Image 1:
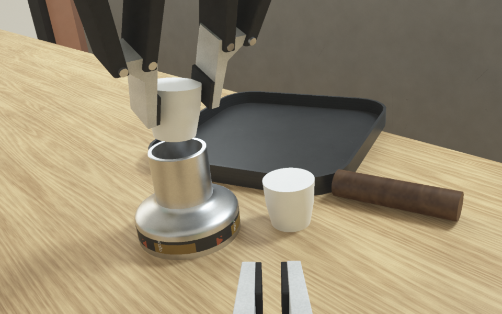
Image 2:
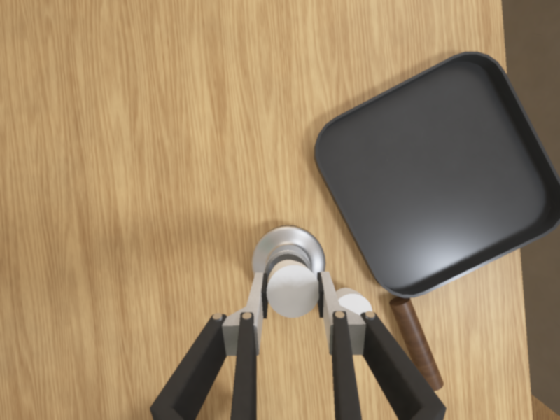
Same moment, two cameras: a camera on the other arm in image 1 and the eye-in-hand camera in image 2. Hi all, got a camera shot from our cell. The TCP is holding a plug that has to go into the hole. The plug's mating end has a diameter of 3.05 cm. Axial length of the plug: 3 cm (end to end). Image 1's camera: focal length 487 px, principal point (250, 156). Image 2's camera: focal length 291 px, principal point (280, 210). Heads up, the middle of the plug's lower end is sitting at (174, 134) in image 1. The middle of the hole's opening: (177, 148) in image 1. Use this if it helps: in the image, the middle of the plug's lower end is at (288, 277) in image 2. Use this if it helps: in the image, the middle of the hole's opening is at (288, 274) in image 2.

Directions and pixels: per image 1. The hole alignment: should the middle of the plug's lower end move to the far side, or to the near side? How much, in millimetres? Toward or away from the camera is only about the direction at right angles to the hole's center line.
0 mm
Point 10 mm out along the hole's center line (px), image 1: (174, 132)
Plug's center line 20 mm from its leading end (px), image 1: (173, 101)
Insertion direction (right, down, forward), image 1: [0.08, 0.91, 0.41]
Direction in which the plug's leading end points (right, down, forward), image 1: [-0.03, 0.93, 0.38]
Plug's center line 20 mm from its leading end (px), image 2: (291, 286)
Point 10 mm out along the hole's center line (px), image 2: (288, 277)
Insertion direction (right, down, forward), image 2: [0.04, -0.02, 1.00]
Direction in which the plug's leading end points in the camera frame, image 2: [-0.08, -0.05, 1.00]
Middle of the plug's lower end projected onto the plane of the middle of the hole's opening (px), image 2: (288, 274)
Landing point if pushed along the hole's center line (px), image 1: (177, 148)
